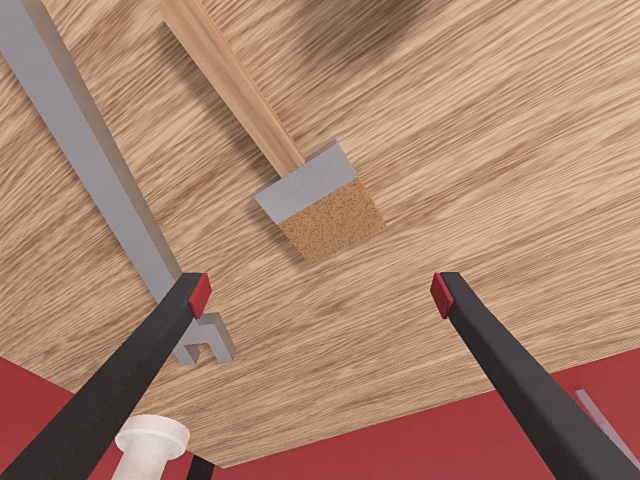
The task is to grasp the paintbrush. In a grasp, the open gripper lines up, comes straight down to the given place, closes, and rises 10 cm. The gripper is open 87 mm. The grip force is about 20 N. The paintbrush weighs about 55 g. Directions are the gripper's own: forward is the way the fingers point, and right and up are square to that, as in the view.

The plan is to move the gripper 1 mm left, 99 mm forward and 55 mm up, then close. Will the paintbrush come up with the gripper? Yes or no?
No

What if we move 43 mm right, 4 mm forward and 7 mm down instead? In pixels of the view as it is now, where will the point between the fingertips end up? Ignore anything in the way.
(424, 288)

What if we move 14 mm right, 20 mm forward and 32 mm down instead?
(348, 302)
